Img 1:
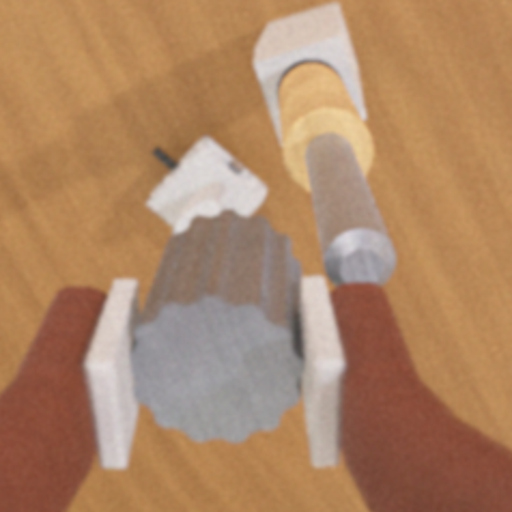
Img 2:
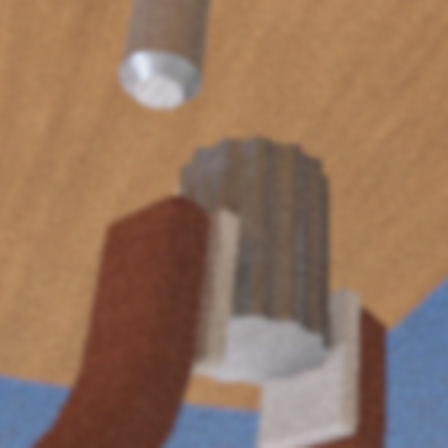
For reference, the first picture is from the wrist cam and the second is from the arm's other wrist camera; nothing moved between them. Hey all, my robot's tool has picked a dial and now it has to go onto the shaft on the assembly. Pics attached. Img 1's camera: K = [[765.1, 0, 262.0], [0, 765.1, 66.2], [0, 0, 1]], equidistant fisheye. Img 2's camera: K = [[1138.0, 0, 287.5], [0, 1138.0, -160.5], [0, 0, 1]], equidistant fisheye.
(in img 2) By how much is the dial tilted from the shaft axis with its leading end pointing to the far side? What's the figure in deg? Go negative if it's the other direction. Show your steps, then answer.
If it were straight, the dial would be seen about 55° from end-on
It's seen about 56° from end-on
Its tail end leans 56 - 55 = 1° to the far side, so its leading end points to the near side
=> -1
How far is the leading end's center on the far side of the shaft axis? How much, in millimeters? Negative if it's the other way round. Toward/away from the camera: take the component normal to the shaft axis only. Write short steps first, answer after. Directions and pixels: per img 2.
Img 2: leading end at (254, 178), shaft at (158, 92)
Img 1: leading end at (230, 274), shaft at (361, 268)
Let g be the gap along the axis, d the offset away from img 2's camera, and s the offset to the right in img 2
s ≈ 11.2 mm
In img 2 it looks 8.0 mm out along the axis: 0.78 g + 0.62 d - 0.04 s = 8.0
In img 1 it looks -3.4 mm out along the axis: 0.44 g - 0.81 d + 0.39 s = -3.4
Solving: g = 2.2 mm, d = 10.8 mm
=> 10.8
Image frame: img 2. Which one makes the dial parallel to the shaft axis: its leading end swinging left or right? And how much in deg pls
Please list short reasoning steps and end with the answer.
Leading end at (254, 178)
20 mm back along its center line: (248, 340)
If it were straight, that would be at (242, 339)
The difference has a component of 5.4 px right
At about 10.01 px/mm, that's 5.4 / 10.01 = 0.5 mm
Its tail end leans asin(0.5 / 20) = 1° that way, so its leading end points left
=> 1 degree right
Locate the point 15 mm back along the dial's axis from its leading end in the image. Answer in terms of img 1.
(220, 340)
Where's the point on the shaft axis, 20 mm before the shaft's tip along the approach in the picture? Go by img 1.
(386, 355)
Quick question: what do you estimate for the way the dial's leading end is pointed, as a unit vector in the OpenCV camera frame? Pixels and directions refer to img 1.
[0.03, -0.18, 0.98]
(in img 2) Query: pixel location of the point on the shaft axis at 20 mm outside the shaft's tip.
(134, 255)
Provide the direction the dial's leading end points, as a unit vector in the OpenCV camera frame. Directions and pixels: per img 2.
[0.01, -0.63, 0.77]
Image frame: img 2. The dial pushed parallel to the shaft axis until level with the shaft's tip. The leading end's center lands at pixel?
(255, 163)
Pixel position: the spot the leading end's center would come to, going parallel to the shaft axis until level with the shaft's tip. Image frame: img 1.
(231, 266)
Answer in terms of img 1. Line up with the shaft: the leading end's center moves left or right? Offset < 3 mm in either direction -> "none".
right
